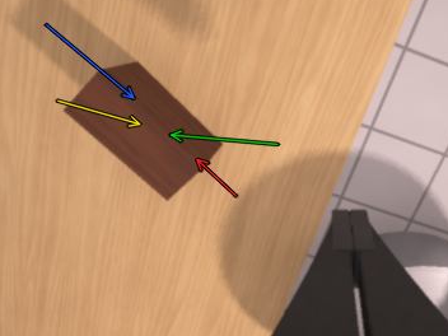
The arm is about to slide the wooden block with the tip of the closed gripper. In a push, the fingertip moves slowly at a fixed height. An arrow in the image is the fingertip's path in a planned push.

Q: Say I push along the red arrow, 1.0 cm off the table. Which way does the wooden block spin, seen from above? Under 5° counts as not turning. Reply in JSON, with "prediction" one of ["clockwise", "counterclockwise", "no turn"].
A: {"prediction": "no turn"}
